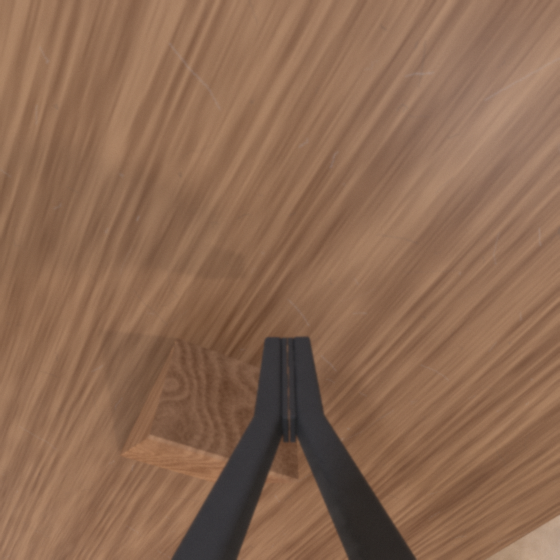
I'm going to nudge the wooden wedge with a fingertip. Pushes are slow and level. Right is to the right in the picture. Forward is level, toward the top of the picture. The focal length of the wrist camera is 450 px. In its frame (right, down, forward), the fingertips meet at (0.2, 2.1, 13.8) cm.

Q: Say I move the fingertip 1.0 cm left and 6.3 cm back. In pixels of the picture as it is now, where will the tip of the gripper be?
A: (261, 473)

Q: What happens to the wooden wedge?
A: It slides, and turns clockwise by about 20° (seen from above).

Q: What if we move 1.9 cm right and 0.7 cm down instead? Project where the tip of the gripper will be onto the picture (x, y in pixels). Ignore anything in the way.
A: (345, 334)
